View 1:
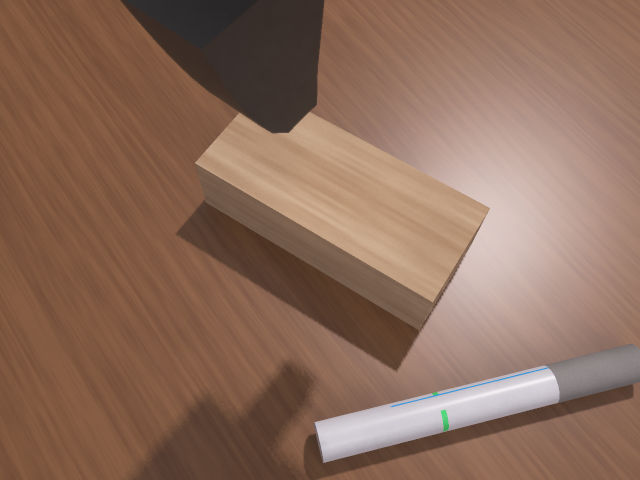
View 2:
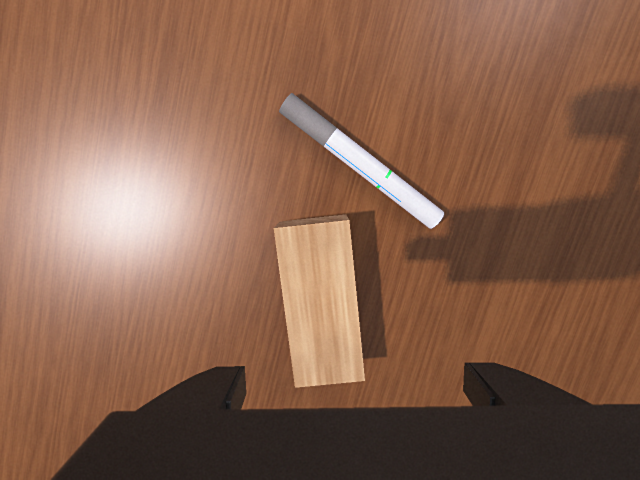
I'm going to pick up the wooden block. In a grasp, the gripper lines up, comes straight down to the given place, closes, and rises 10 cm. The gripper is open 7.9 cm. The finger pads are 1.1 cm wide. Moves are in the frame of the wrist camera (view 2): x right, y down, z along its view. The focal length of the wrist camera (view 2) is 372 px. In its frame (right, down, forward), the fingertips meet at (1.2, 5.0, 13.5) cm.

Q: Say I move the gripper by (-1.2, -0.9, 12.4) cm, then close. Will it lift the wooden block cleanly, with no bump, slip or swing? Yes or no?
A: No

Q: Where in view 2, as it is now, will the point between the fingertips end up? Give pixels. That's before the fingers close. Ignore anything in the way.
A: (319, 299)

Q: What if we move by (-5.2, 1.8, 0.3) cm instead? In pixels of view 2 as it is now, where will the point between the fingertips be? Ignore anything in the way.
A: (214, 423)

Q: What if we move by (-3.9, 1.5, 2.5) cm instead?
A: (259, 391)

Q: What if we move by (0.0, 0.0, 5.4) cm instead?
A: (344, 338)

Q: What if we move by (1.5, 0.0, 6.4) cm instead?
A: (371, 333)

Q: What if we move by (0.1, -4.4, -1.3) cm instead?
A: (360, 257)

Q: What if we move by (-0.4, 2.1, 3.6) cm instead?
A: (337, 394)
